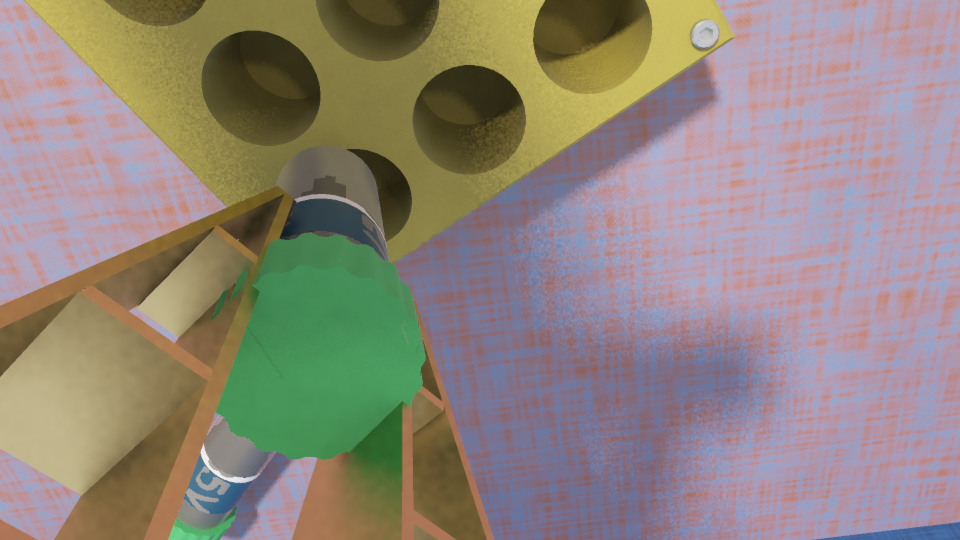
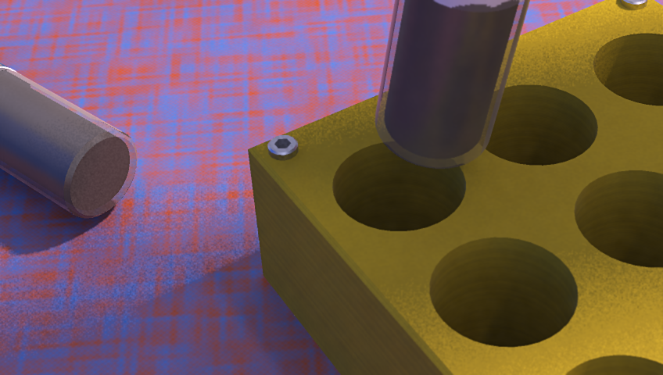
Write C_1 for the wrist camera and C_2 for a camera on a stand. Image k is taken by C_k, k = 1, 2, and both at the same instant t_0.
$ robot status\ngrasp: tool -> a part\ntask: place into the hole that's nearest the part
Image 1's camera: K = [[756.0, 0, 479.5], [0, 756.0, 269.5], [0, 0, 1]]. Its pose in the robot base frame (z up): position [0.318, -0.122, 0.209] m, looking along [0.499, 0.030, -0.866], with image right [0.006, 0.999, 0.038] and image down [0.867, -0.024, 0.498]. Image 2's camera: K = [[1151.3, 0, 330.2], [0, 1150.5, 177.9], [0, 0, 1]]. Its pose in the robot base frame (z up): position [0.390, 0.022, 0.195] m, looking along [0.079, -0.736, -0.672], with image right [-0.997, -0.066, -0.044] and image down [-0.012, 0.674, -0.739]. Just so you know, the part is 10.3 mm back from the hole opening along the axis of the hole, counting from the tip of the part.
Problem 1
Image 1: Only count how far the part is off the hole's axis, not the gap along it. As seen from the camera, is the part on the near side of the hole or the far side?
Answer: near
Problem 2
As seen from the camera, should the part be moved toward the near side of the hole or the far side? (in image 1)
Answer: far
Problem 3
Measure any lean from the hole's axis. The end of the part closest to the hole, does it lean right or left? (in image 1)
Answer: It leans left.
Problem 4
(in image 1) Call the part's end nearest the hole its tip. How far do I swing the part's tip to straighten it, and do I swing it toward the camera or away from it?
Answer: 10°, toward the camera
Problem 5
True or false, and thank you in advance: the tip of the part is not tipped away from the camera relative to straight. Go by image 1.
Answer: False
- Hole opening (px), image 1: (357, 200)
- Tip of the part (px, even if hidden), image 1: (327, 193)
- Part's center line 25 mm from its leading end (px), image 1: (325, 228)
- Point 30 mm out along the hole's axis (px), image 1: (343, 259)
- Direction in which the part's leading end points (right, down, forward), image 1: [-0.17, -0.37, 0.92]
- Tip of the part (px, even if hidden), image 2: (432, 127)
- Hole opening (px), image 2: (399, 184)
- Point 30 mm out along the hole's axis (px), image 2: (398, 62)
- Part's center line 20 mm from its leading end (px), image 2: (449, 53)
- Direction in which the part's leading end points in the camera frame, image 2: [-0.09, 0.64, 0.77]
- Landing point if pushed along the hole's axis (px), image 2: (431, 166)
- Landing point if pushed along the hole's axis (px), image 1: (333, 176)
